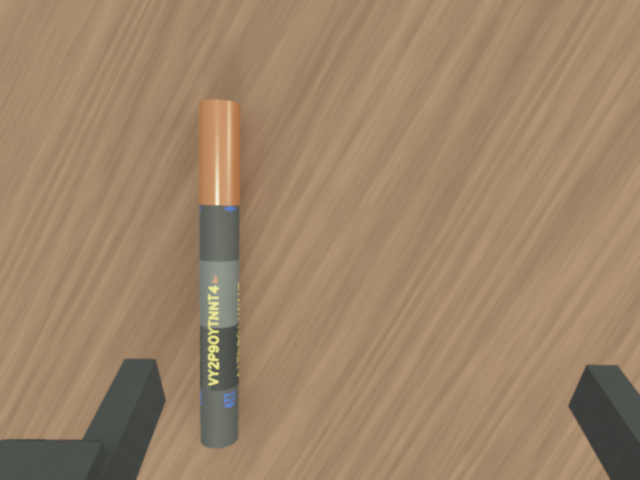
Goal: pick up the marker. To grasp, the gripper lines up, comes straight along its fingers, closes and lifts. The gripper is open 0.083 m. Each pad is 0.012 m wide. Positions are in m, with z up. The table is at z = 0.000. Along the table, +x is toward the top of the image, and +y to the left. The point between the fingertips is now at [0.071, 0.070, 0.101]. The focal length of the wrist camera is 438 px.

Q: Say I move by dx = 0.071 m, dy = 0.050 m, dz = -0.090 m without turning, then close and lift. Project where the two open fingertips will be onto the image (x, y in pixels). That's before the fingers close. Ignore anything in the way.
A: [111, 106] and [323, 109]

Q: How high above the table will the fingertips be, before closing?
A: 0.011 m

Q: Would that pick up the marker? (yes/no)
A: yes
